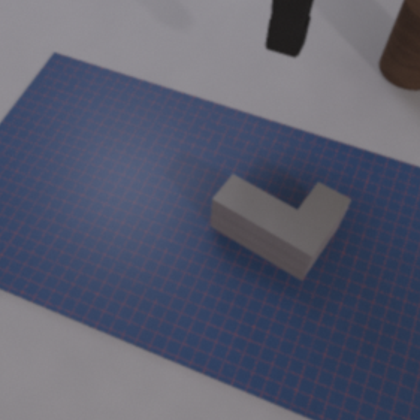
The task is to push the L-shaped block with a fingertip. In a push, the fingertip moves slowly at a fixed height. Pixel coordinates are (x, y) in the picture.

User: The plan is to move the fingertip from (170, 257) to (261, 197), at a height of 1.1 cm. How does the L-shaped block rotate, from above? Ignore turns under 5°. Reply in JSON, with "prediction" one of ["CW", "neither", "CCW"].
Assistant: {"prediction": "CW"}
